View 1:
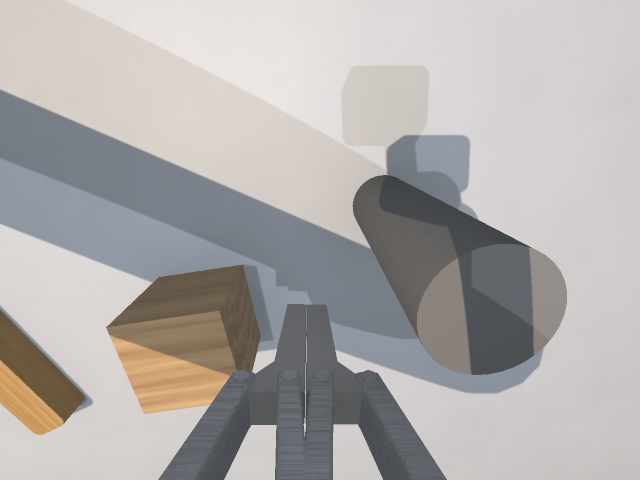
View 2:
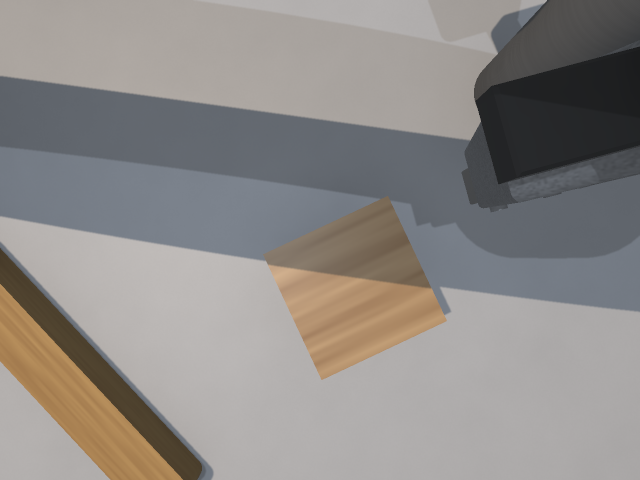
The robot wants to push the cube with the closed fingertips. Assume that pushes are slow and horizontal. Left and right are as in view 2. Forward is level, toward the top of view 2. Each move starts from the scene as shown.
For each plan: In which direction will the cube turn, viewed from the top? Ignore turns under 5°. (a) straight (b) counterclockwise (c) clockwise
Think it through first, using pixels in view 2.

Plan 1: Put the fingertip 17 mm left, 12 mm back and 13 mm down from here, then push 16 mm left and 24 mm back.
Center of mass: [349, 281]
Path: [435, 215] to [397, 273]
Looking along the push, its line passes 14 mm left of the center of mass.
Pushing on the left turns it clockwise.
Answer: c

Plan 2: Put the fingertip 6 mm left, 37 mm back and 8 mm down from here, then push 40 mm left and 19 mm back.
Center of mass: [349, 281]
Path: [465, 276] to [368, 322]
Looking along the push, its line passes 17 mm left of the center of mass.
Pushing on the left turns it clockwise.
Answer: c

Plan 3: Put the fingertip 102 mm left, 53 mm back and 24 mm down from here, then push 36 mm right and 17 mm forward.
Center of mass: [349, 281]
Path: [237, 309] to [319, 271]
Looking along the push, its line passes 10 mm left of the center of mass.
Pushing on the left turns it clockwise.
Answer: c

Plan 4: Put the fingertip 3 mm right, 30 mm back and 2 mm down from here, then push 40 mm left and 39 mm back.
Center of mass: [349, 281]
Path: [495, 258] to [394, 359]
Looking along the push, its line passes 31 mm left of the center of mass.
Pushing on the left turns it clockwise.
Answer: c

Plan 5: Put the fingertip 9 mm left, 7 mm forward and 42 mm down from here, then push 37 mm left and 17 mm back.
Center of mass: [349, 281]
Path: [435, 180] to [360, 215]
Looking along the push, its line passes 25 mm right of the center of mass.
Pushing on the right turns it counterclockwise.
Answer: b
